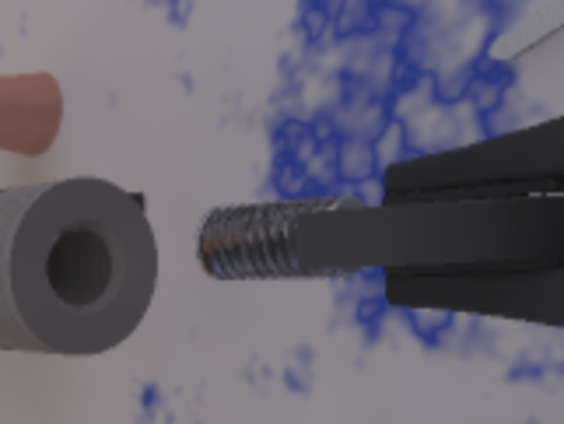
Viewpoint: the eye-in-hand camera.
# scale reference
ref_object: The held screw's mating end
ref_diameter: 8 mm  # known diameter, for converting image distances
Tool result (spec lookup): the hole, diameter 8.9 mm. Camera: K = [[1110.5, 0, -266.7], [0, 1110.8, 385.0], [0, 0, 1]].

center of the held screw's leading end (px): x=218, y=243
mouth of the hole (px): x=85, y=267
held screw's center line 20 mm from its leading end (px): x=406, y=232
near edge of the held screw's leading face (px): x=193, y=244
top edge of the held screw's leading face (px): x=218, y=206
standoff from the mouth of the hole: 11.1 mm
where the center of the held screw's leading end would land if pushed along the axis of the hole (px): x=146, y=247
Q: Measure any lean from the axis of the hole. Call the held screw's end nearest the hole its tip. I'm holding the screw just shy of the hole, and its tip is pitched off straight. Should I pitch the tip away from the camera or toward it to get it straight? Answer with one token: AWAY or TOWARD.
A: AWAY
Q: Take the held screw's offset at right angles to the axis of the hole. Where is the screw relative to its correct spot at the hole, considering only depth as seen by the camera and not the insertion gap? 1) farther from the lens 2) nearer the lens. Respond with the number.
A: 1
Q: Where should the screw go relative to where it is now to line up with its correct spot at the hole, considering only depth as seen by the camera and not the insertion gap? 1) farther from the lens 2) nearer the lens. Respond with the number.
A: 2
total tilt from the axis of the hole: 8.3°
